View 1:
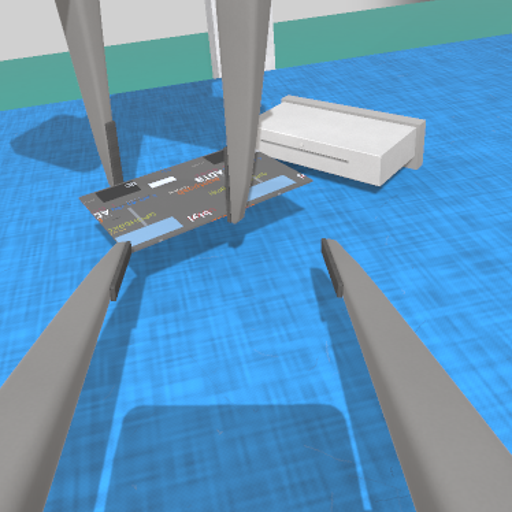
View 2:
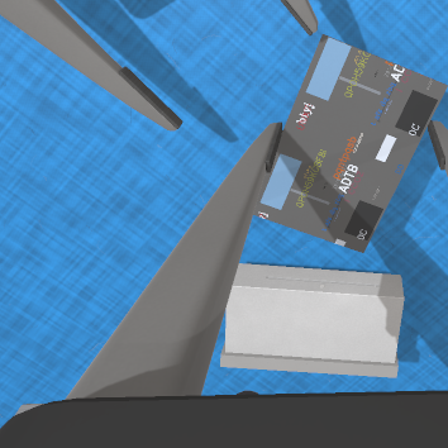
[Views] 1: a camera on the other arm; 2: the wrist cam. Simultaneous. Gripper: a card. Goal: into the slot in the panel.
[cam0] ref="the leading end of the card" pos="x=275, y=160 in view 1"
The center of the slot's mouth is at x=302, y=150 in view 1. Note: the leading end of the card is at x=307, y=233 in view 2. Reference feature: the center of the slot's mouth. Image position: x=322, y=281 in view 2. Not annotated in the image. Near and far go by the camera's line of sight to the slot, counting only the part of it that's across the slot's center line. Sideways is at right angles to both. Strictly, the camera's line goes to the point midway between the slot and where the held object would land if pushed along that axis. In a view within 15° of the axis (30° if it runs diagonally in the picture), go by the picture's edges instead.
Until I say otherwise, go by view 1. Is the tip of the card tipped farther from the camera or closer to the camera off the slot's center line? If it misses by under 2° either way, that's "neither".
closer
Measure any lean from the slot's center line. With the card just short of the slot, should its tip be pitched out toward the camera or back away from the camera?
Back away from the camera
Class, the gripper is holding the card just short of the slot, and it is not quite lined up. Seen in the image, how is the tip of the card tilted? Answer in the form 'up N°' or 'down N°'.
down 11.5°
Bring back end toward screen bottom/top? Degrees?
Toward screen bottom, 11.5°
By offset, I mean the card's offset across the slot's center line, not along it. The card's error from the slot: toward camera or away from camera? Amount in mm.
Toward camera, 13.8 mm.
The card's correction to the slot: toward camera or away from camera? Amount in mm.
Away from camera, 13.8 mm.
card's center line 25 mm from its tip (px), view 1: x=230, y=176
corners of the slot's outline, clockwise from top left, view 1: x=261, y=139, x=346, y=160, x=346, y=163, x=261, y=142
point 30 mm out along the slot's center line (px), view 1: x=267, y=173
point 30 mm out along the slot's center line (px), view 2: x=327, y=227
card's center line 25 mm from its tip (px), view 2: x=328, y=187
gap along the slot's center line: 34.0 mm
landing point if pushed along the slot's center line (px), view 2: x=302, y=297
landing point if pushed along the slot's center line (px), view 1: x=315, y=134
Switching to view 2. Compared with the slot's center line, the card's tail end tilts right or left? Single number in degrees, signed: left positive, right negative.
-17.4
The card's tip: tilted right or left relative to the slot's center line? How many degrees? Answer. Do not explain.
17.4° left
